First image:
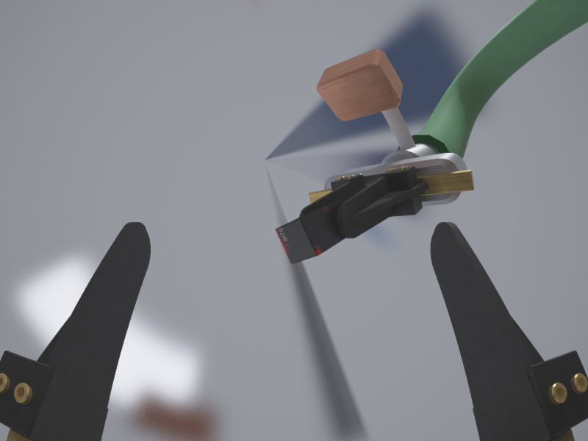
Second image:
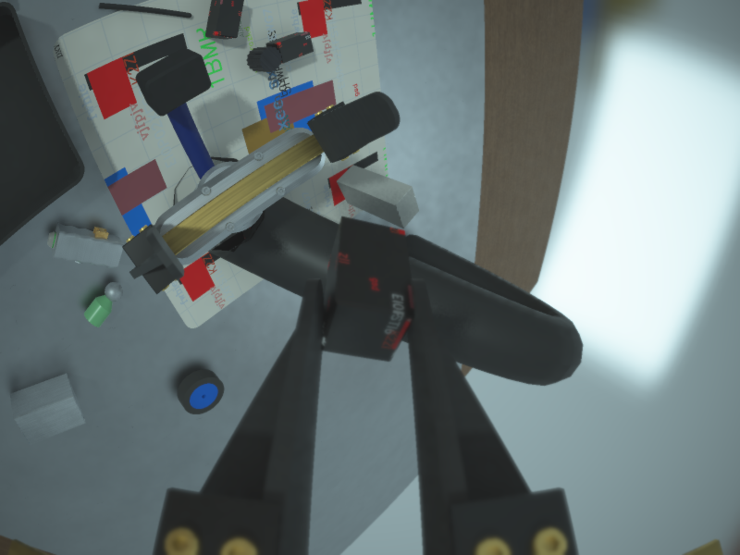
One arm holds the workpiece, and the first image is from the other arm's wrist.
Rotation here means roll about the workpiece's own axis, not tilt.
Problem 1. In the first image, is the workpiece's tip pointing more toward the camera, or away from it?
toward
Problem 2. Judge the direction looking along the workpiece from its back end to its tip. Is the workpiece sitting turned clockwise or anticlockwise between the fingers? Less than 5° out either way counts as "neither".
clockwise
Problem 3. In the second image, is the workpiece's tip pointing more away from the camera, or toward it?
away
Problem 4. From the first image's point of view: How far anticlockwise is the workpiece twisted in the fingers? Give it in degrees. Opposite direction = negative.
+15
